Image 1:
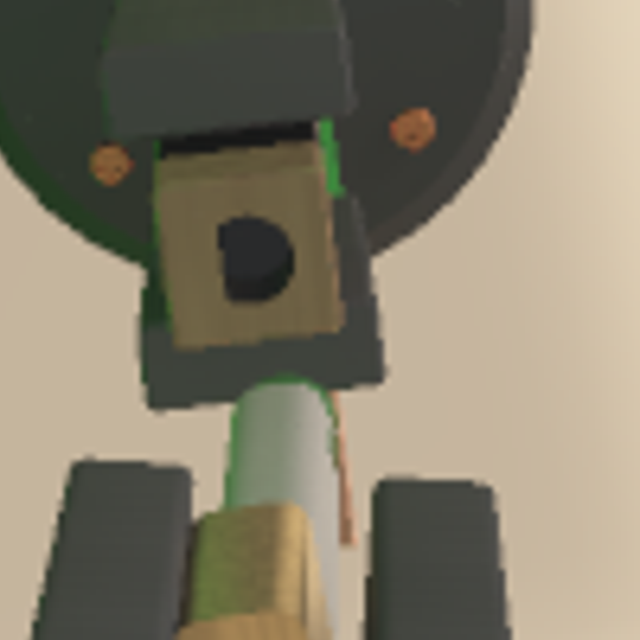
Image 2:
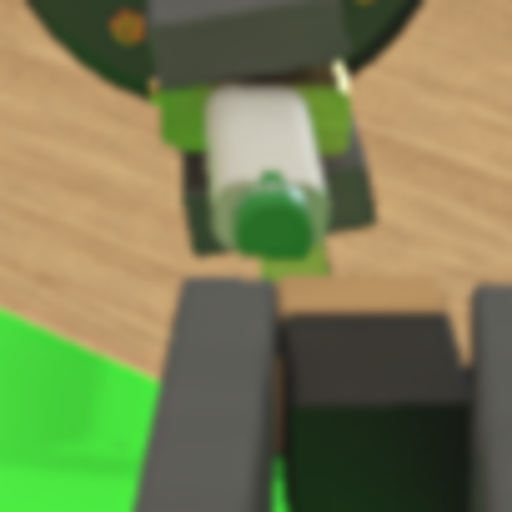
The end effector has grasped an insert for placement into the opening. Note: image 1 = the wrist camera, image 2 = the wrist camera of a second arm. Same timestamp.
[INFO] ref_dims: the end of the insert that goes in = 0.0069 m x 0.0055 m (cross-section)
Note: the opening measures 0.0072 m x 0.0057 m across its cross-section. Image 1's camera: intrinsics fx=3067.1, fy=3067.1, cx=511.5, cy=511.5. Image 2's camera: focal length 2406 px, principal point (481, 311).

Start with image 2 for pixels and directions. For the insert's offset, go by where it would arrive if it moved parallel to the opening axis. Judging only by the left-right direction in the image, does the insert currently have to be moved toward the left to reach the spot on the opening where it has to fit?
No
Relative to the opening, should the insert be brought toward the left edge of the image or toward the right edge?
It should be brought toward the right edge.
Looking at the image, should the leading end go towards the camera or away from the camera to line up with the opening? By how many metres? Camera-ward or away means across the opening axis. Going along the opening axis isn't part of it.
Away, 0.0027 m
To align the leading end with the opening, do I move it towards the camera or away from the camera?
Away
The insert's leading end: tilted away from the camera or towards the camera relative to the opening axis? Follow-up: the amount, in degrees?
Towards, 3 degrees
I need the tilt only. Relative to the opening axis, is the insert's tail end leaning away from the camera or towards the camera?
Away
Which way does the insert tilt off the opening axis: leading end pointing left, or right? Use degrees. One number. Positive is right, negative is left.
0
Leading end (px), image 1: (287, 418)
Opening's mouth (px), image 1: (248, 260)
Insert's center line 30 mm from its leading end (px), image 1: (277, 590)
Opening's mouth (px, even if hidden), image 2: (356, 351)
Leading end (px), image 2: (274, 239)
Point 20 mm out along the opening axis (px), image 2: (338, 260)
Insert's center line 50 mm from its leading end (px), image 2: (252, 93)
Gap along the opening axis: 0.0205 m
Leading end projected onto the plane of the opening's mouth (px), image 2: (287, 331)
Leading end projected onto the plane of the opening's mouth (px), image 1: (281, 325)
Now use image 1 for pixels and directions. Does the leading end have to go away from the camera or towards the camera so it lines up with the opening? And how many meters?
Towards, 0.0054 m
